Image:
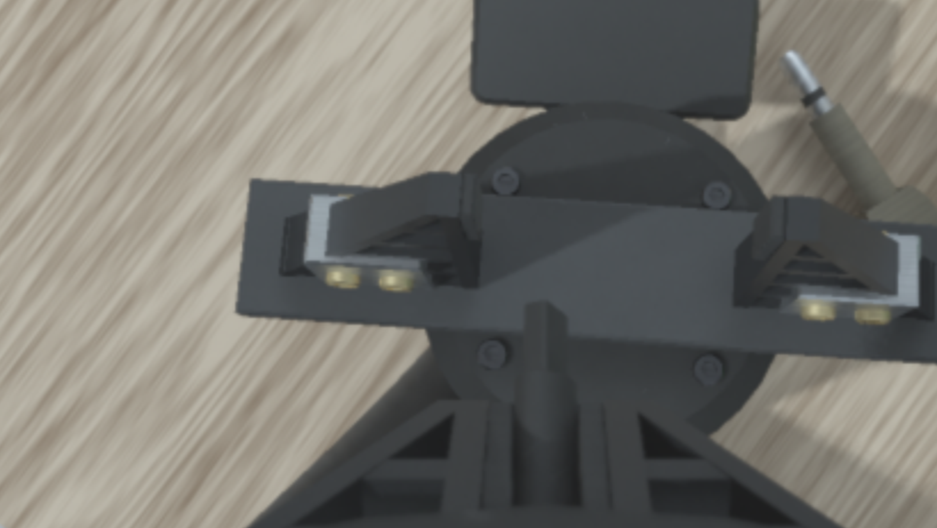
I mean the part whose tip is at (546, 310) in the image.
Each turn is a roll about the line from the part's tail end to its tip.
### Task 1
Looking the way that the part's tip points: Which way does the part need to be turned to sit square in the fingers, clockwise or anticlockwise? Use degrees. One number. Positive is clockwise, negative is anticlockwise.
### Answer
27
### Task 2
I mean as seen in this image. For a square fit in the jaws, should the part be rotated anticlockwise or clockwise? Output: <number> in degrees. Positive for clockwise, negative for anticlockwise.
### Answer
27
